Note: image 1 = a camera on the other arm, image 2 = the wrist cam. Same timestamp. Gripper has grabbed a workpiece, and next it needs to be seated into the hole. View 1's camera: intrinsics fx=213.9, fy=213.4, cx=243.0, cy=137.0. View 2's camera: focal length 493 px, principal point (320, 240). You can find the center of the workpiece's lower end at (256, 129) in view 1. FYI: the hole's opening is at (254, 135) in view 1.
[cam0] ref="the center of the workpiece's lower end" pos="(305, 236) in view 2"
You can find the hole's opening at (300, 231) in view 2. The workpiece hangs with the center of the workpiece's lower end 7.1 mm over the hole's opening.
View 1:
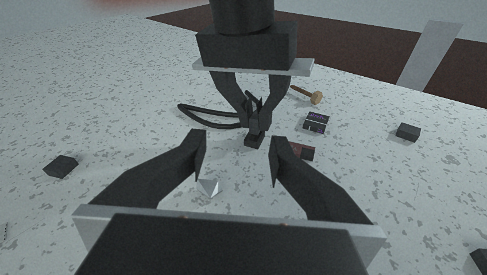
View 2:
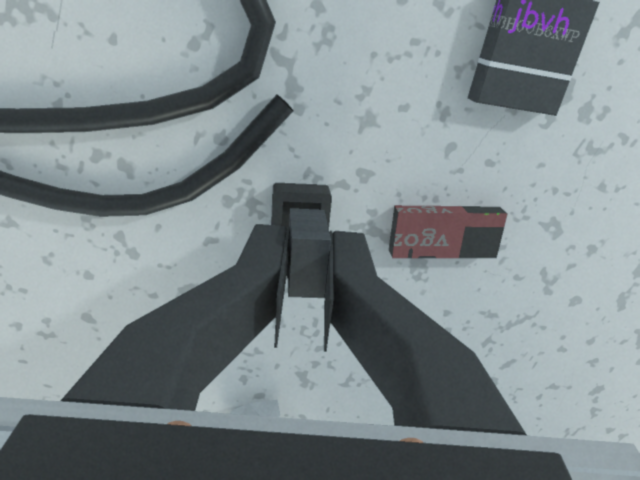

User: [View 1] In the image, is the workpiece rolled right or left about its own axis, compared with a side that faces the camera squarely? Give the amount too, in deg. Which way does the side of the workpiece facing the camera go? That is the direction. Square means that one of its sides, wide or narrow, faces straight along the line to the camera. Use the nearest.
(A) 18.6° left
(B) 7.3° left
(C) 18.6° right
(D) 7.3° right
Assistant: A
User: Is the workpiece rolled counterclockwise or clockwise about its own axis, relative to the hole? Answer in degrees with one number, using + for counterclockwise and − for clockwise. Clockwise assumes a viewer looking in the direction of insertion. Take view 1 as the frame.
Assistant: 0.0
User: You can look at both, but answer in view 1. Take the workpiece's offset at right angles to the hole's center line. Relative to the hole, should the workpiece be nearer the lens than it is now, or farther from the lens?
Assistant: Nearer
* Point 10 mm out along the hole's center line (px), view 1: (255, 128)
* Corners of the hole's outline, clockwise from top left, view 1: (252, 129), (262, 131), (256, 142), (246, 139)
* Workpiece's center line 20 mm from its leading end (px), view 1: (256, 115)
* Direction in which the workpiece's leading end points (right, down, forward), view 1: [0.02, 0.77, 0.64]
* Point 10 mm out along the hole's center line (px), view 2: (302, 246)
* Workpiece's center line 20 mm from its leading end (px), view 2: (308, 268)
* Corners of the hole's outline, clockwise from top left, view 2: (282, 201), (321, 203), (316, 259), (279, 258)
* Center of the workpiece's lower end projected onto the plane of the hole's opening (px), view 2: (303, 226)
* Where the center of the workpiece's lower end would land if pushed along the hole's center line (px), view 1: (256, 134)
